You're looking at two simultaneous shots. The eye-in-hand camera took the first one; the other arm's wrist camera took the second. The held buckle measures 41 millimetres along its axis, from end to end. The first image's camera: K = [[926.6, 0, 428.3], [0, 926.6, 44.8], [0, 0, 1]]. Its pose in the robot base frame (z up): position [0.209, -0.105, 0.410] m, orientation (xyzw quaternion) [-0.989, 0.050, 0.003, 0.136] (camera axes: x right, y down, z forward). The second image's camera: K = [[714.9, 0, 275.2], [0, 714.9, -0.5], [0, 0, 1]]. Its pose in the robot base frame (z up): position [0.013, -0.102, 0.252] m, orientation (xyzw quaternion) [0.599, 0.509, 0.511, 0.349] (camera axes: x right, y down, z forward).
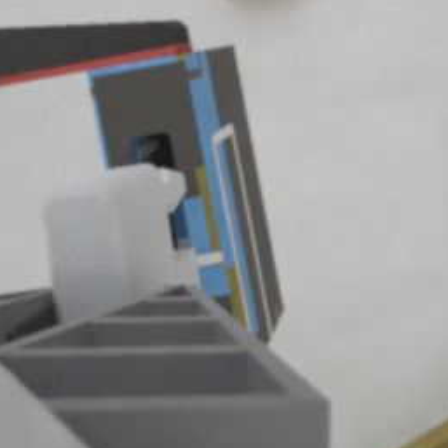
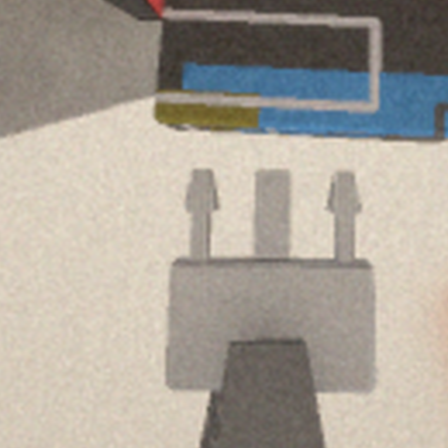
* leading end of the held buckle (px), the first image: [178, 270]
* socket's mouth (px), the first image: [167, 238]
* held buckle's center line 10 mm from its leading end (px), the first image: [163, 286]
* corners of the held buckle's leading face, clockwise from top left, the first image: [143, 178], [183, 171], [213, 363], [174, 370]
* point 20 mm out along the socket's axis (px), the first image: [133, 270]
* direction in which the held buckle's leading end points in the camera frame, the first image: [-0.02, 0.01, 1.00]
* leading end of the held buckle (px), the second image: [273, 170]
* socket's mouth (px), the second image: [295, 133]
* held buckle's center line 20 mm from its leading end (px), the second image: [271, 273]
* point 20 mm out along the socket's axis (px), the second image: [290, 235]
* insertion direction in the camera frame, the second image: [0.05, -0.97, 0.25]
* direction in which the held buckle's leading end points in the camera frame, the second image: [0.01, -0.97, 0.24]
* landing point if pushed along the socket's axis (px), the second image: [275, 133]
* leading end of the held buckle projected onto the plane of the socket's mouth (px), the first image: [190, 258]
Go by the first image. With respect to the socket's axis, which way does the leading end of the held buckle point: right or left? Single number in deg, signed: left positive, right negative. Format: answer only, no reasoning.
0
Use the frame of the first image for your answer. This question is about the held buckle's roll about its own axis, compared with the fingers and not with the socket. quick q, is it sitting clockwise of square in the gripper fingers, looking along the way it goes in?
no
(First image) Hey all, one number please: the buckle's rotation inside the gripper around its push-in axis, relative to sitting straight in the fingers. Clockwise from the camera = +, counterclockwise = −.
-8°
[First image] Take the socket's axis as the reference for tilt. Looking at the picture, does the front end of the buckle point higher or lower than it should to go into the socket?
lower
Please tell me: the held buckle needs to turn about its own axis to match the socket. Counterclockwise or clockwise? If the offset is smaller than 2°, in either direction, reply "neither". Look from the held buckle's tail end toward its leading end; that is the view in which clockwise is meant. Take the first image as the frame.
neither
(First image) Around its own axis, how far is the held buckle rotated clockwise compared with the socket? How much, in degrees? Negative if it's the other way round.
1
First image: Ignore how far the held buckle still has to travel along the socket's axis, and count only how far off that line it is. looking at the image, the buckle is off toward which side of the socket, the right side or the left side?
the right side
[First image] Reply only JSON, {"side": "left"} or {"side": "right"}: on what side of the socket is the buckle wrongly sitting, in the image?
{"side": "right"}
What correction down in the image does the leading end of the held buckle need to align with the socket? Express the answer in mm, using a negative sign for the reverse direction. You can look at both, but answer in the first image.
-3.7
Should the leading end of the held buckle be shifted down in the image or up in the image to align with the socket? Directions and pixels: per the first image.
up
